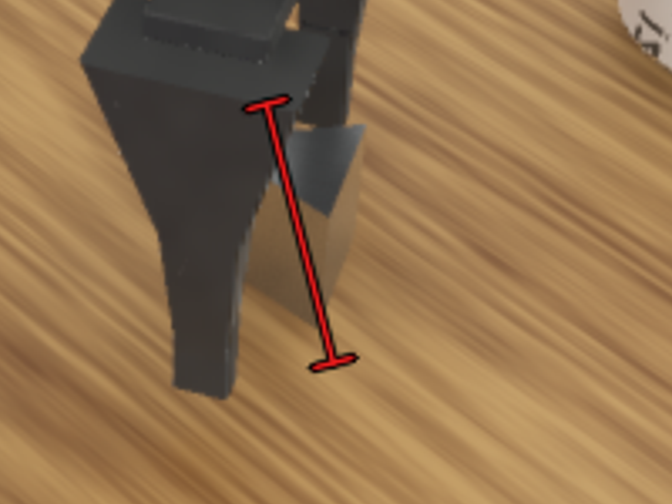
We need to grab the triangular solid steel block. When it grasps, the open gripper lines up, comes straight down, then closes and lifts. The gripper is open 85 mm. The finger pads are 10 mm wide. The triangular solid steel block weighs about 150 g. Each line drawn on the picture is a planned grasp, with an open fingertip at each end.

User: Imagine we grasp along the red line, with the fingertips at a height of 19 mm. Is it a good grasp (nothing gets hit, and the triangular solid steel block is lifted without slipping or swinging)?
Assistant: Yes
